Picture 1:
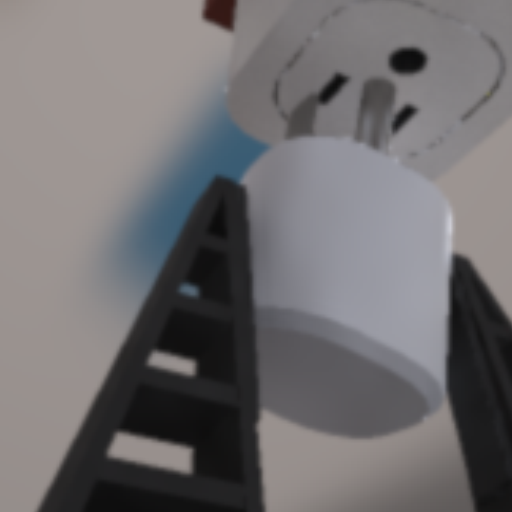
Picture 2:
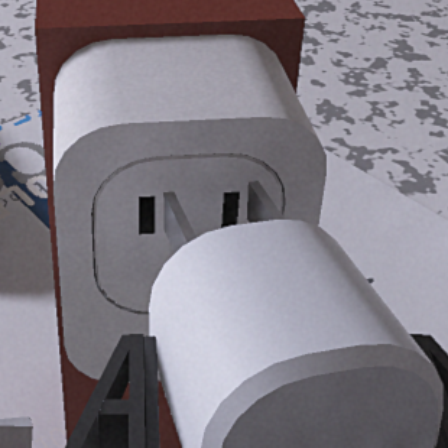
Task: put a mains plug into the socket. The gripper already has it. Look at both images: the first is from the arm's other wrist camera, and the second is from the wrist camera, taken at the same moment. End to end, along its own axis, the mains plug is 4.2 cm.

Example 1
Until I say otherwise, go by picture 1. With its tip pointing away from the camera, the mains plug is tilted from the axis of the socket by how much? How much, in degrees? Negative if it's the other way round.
-1.5
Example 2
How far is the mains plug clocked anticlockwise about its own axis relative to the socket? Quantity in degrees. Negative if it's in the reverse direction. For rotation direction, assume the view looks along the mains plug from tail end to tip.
0.0
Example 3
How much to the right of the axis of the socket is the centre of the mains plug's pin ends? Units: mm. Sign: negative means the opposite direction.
-4
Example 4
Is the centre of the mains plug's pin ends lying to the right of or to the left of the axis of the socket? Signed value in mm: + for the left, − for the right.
4
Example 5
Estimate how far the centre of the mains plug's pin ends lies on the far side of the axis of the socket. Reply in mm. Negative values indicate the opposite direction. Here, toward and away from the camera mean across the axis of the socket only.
1
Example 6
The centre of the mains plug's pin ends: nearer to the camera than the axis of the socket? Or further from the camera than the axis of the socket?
further
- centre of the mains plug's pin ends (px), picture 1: (357, 105)
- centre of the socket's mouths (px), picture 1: (384, 85)
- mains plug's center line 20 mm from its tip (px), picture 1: (339, 218)
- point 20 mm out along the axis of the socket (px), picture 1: (396, 192)
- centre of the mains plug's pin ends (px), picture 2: (209, 233)
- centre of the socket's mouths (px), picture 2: (187, 239)
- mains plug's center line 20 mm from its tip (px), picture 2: (255, 319)
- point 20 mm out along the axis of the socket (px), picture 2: (208, 339)
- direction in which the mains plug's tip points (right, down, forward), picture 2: [-0.20, -0.39, 0.90]
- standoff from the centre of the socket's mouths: 3 mm
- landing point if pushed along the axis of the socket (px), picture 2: (206, 220)
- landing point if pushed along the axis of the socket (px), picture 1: (356, 91)
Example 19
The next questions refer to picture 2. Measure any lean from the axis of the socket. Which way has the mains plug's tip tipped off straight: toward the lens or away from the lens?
Away from the lens, by 5.6°.
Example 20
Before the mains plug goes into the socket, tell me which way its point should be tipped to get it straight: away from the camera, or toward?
Toward
